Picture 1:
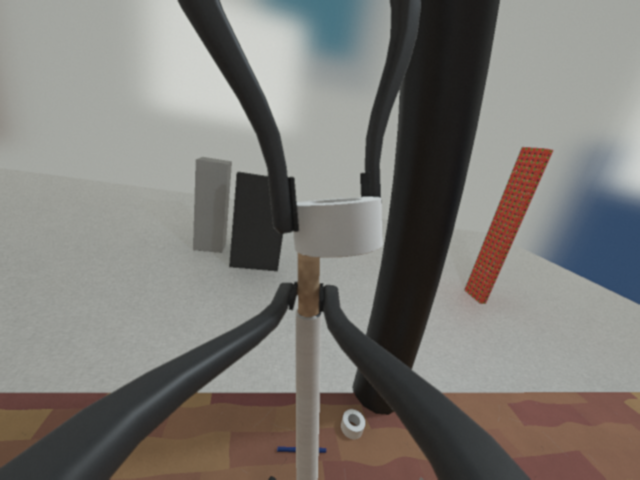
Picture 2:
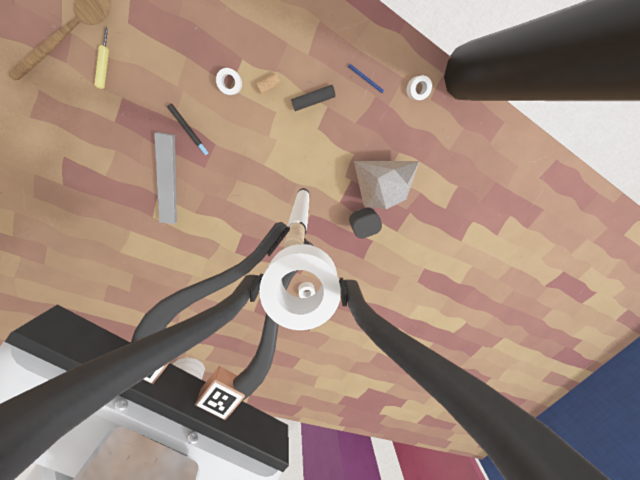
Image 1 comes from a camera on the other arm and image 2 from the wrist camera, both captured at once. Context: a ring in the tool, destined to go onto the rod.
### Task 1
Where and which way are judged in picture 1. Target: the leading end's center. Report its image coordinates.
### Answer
(338, 246)

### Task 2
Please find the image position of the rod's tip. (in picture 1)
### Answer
(308, 247)

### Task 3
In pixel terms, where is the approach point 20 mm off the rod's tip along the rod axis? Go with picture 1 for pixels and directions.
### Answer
(309, 189)

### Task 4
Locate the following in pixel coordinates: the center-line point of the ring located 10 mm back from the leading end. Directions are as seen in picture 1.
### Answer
(336, 214)

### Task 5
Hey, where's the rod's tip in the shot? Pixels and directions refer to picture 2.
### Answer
(292, 249)

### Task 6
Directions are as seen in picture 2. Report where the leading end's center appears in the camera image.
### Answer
(302, 278)

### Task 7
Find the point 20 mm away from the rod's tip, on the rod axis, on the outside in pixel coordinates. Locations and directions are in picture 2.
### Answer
(288, 272)

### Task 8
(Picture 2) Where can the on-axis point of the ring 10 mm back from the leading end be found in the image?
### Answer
(300, 287)

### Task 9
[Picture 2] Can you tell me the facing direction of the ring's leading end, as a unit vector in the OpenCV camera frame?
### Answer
[-0.01, -0.17, 0.98]

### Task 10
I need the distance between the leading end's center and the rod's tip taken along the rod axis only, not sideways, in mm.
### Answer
3.0 mm

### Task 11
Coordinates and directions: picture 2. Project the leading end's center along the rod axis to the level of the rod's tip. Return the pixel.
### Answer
(302, 274)

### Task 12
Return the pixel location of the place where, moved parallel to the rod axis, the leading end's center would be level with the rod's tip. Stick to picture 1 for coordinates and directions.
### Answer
(337, 255)

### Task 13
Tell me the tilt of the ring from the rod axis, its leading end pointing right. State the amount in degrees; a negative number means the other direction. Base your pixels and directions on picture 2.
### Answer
1

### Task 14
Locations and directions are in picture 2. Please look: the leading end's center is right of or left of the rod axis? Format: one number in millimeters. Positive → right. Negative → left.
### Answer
5.0

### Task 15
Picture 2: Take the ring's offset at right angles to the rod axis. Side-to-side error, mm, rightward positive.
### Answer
5.0 mm

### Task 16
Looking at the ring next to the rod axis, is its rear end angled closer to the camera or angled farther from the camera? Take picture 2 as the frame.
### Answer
Closer

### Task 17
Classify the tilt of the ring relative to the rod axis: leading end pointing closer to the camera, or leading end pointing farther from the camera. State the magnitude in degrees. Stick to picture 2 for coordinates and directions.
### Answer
Farther, 8°

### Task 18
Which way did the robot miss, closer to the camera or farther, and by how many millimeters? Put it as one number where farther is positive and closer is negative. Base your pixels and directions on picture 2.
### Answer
+10.4 mm

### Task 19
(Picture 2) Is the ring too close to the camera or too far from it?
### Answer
Too far
